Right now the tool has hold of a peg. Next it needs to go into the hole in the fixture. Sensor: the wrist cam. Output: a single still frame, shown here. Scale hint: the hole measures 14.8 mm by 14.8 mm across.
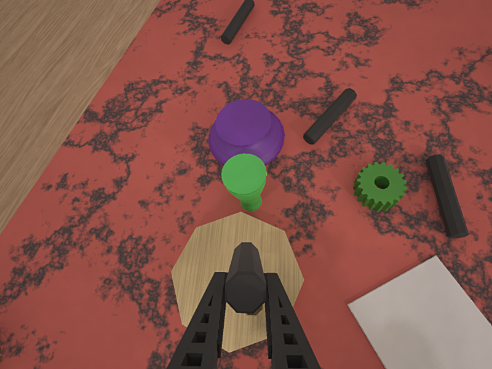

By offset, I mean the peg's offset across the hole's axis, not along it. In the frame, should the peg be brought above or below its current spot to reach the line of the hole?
Below
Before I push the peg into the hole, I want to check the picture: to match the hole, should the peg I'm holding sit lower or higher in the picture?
lower
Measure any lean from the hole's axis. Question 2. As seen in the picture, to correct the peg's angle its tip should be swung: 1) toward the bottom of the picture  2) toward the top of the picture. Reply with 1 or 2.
1
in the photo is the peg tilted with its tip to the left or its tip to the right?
left
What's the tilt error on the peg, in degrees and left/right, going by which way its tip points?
6° left
